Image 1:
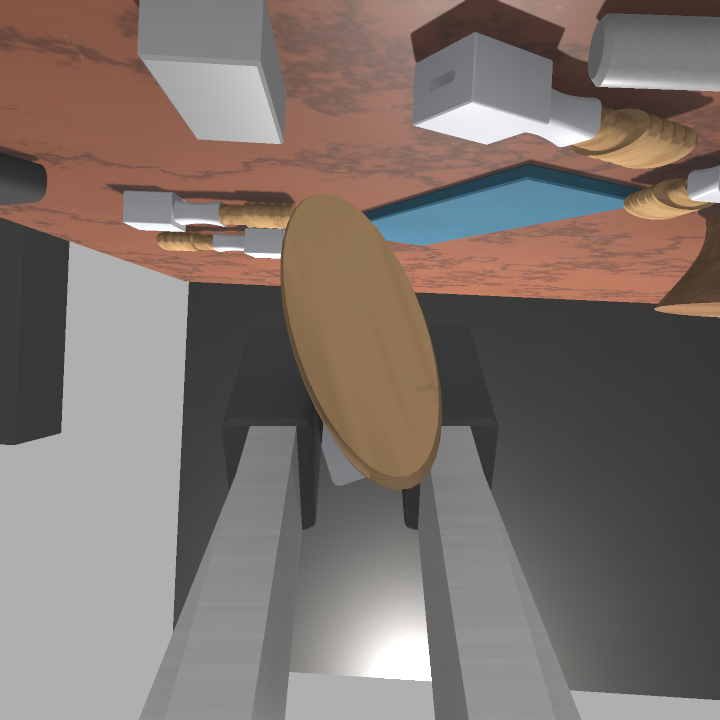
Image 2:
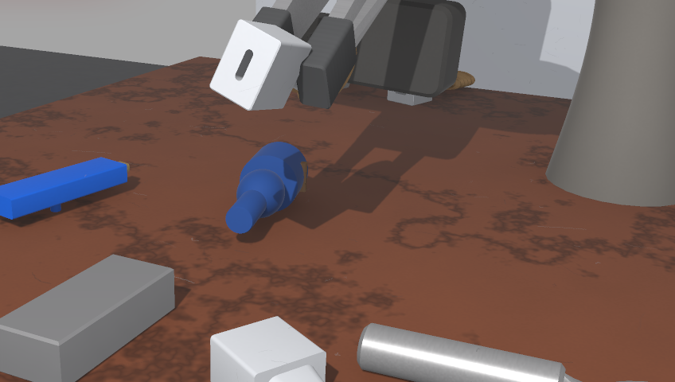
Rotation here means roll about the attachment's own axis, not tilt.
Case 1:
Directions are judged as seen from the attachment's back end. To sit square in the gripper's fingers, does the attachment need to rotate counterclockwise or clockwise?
Clockwise
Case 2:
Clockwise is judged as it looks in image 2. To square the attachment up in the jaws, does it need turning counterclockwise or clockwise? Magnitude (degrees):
18° counterclockwise
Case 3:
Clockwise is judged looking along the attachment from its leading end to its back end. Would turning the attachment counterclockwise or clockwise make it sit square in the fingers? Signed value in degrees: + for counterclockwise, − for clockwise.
+18
